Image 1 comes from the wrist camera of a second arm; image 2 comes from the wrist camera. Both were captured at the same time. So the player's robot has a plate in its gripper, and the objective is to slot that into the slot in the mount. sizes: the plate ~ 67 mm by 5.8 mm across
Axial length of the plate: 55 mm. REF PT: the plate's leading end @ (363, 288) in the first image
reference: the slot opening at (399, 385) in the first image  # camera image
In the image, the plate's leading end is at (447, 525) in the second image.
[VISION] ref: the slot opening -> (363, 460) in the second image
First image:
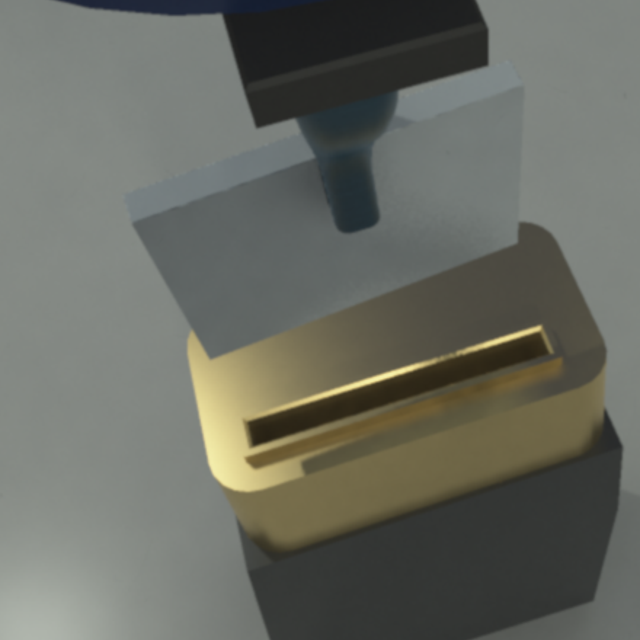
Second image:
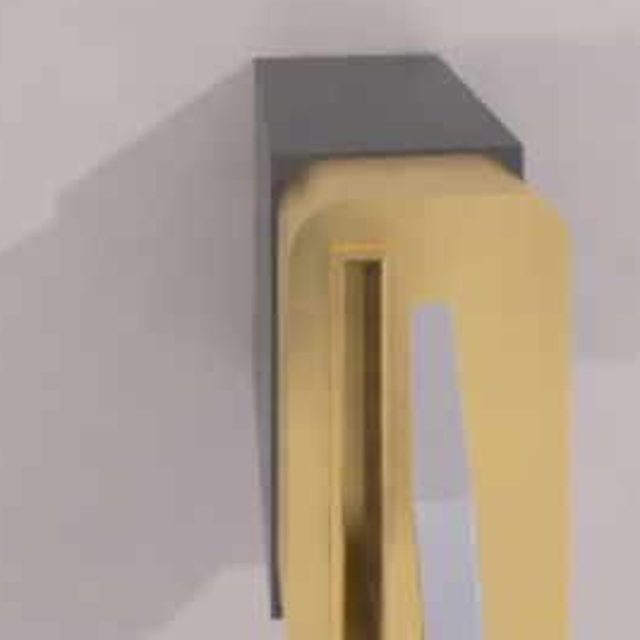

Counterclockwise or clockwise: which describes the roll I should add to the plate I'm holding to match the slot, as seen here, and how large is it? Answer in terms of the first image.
Clockwise, 5°.
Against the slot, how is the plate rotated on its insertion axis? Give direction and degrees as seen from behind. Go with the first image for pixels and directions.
Anticlockwise 5°
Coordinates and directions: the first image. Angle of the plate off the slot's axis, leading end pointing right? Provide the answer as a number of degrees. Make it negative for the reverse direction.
-1
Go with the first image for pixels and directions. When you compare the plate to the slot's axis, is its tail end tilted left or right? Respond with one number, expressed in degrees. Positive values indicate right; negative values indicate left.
1
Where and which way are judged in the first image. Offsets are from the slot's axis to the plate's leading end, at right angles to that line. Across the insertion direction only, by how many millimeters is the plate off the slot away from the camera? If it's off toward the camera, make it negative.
+8.8 mm
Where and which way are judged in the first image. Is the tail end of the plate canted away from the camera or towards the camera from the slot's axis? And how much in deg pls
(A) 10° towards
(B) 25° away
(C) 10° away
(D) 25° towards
A
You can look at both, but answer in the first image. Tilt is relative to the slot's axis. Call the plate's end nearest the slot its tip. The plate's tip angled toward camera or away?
away
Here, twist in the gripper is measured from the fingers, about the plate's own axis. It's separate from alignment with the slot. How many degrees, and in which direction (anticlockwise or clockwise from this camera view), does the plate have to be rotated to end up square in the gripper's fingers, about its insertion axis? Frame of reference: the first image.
5°, clockwise
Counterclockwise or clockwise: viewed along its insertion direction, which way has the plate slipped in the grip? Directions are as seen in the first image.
It has slipped counterclockwise in the grip.
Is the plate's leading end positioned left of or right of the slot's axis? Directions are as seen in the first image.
left
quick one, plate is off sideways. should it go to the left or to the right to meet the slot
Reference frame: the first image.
to the right
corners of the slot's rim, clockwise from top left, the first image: (246, 419), (539, 328), (549, 351), (251, 445)
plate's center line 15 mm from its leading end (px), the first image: (355, 254)
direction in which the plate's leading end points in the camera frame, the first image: [0.00, 0.46, 0.89]
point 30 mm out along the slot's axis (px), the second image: (392, 563)
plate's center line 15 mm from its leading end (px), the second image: (451, 588)
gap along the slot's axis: 25.7 mm
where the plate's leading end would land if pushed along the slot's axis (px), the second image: (415, 443)
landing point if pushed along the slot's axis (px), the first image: (379, 355)
